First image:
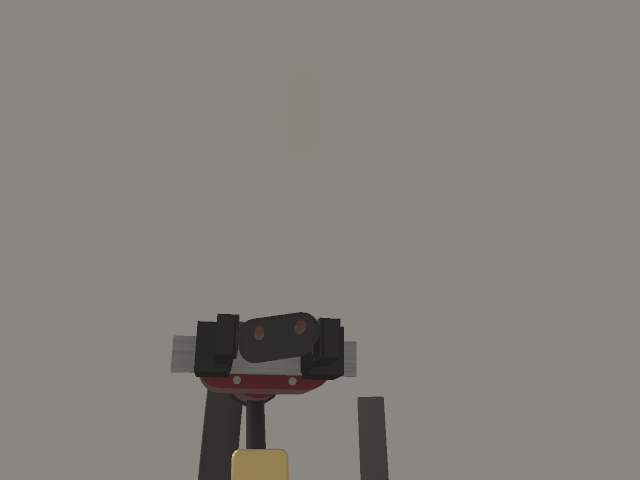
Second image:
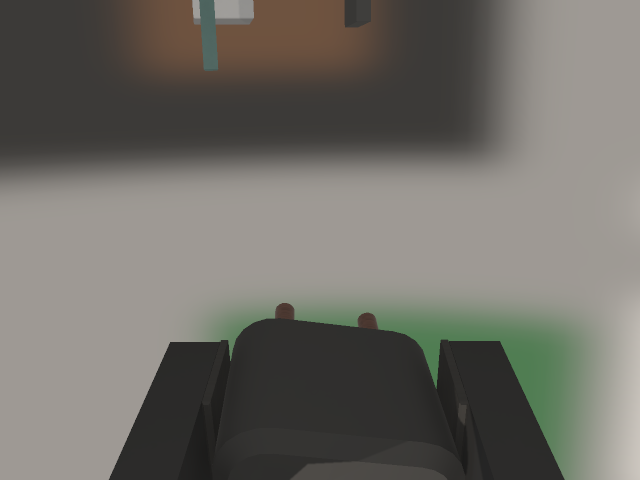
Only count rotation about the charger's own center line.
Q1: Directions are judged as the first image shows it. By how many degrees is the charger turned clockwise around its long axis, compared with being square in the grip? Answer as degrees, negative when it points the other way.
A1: -9.8
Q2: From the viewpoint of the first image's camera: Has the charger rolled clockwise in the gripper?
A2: No
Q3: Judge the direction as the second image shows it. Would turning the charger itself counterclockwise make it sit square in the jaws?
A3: Yes
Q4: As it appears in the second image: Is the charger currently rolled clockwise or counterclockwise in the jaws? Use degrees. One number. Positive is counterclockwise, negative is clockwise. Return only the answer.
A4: -9.8
